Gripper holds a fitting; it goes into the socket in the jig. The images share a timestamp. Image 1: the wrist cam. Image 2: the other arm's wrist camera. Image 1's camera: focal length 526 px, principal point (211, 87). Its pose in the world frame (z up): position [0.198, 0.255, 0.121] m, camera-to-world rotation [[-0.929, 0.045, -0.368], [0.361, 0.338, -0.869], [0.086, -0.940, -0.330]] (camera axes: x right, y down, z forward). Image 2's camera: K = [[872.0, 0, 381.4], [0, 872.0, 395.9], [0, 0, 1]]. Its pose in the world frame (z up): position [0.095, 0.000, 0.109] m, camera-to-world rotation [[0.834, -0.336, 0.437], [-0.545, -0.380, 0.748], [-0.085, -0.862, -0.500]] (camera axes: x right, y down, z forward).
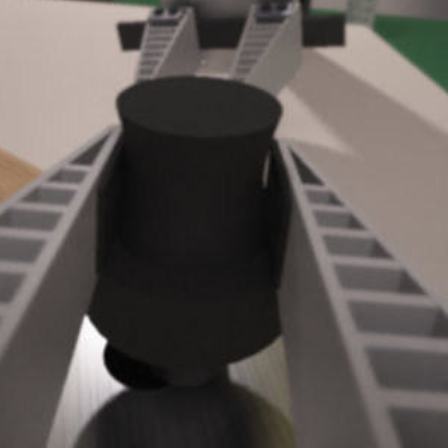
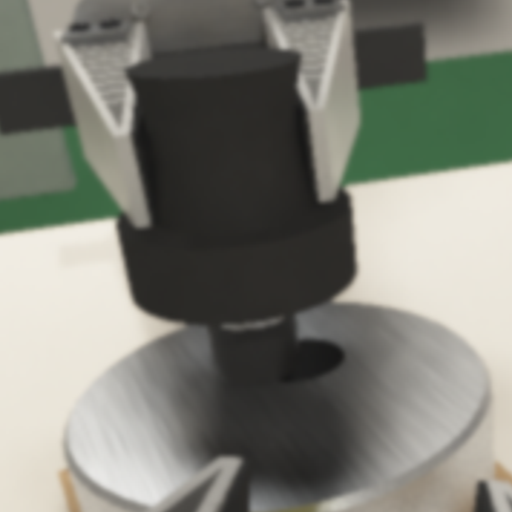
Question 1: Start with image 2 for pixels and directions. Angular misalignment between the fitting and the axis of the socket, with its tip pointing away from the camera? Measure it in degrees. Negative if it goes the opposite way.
0

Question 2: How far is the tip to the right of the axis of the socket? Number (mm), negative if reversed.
-9.2

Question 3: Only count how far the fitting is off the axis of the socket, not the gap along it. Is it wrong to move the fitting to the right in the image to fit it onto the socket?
No

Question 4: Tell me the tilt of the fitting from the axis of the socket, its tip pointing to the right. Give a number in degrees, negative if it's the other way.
-2

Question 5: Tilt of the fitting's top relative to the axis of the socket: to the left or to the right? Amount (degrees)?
right, 2 degrees
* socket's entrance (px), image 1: (147, 351)
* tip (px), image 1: (185, 352)
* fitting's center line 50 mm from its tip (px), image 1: (196, 166)
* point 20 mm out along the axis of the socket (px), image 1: (151, 283)
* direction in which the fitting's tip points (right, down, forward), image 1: [-0.06, 0.94, 0.33]
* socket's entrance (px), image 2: (299, 359)
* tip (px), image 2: (258, 364)
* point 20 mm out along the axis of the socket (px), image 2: (286, 277)
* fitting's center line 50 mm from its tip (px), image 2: (225, 139)
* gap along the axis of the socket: 0.4 mm
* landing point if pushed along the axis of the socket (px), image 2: (258, 366)
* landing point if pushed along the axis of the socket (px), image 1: (185, 354)
